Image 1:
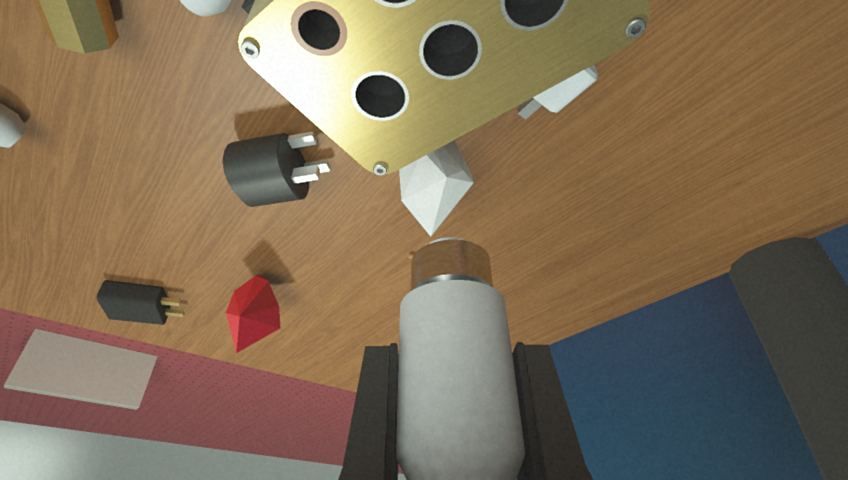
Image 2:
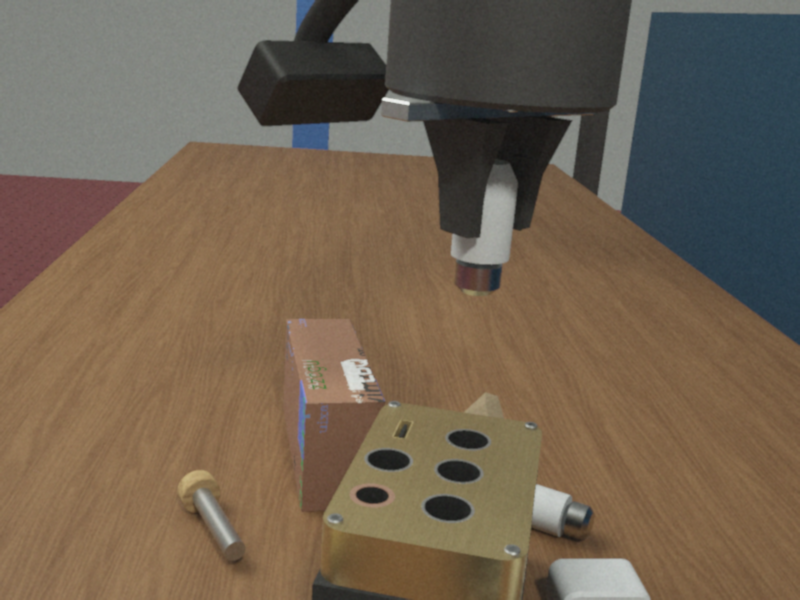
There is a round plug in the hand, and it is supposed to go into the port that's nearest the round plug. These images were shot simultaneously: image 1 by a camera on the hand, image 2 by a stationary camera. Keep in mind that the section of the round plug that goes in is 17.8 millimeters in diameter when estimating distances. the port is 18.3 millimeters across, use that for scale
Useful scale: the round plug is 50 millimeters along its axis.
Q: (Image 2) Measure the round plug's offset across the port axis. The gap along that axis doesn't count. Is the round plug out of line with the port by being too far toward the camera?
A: Yes
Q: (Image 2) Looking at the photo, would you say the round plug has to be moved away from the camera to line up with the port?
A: Yes
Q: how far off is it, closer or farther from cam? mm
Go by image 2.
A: closer, 4.0 mm
